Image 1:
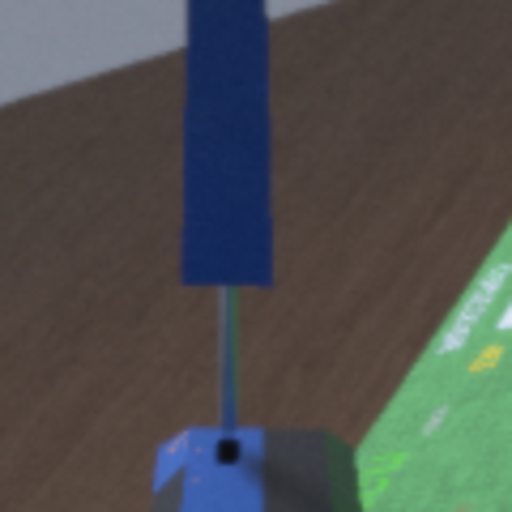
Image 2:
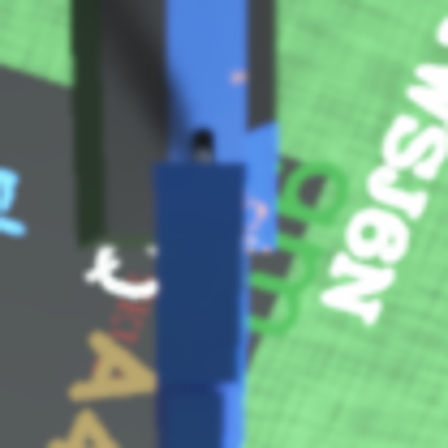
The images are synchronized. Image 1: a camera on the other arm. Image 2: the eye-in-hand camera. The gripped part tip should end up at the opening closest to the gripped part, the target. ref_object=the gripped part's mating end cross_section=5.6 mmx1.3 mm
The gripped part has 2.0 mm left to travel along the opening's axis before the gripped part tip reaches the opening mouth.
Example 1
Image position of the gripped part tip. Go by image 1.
(228, 424)
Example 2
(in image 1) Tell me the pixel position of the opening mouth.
(228, 451)
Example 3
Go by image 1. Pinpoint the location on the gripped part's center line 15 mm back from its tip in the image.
(228, 218)
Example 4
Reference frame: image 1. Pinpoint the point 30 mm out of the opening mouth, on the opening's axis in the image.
(227, 33)
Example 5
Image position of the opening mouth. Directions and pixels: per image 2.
(203, 166)
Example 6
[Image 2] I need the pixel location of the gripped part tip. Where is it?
(202, 179)
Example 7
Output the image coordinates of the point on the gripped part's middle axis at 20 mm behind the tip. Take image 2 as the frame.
(200, 305)
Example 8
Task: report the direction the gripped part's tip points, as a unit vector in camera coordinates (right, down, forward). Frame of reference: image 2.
[0.00, -0.62, 0.79]
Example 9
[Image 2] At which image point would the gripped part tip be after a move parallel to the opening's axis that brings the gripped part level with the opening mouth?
(202, 168)
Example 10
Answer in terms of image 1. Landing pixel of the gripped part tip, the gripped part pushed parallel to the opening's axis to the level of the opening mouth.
(229, 450)
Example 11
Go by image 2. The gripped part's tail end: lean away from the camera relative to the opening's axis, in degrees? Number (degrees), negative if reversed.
0
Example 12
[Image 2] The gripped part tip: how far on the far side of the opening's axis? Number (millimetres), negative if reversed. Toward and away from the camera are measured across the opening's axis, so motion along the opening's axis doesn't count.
+0.1
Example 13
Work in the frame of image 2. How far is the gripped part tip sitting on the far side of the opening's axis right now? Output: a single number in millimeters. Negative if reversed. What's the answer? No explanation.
+0.1
